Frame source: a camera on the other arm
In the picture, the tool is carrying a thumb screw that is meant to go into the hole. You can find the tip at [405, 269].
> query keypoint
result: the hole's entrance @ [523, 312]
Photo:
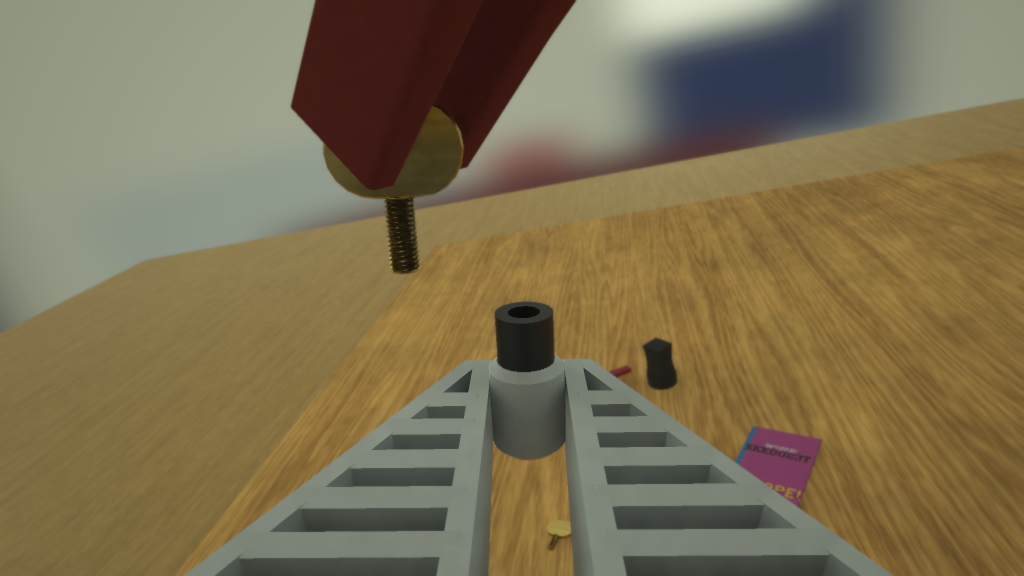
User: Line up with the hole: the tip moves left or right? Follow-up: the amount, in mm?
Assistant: right, 16.5 mm
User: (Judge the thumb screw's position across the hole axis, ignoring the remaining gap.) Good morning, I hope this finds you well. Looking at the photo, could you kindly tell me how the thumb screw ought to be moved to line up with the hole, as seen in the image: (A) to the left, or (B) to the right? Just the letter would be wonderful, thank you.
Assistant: B
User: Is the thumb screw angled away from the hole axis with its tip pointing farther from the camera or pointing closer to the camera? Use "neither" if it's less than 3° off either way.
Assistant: neither
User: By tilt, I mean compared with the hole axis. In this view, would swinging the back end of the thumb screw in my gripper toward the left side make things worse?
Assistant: No
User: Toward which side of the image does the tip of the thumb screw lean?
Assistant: Left
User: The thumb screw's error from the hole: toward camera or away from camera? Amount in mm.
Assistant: Toward camera, 9.7 mm.
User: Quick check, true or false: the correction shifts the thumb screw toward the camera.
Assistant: False
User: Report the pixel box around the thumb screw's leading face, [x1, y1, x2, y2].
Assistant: [389, 265, 420, 274]
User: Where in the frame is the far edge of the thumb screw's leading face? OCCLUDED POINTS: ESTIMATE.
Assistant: [406, 265]
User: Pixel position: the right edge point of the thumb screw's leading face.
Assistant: [420, 269]
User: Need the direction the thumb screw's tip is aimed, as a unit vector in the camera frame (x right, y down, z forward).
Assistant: [0.02, 0.94, 0.35]
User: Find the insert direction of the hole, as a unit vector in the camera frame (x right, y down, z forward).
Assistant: [0.05, 0.94, 0.33]
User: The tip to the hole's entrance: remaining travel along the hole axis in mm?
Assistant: 11.3 mm
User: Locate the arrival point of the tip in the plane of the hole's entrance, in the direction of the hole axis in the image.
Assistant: [414, 346]
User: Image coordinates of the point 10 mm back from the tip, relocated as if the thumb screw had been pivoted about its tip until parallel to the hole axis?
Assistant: [396, 194]
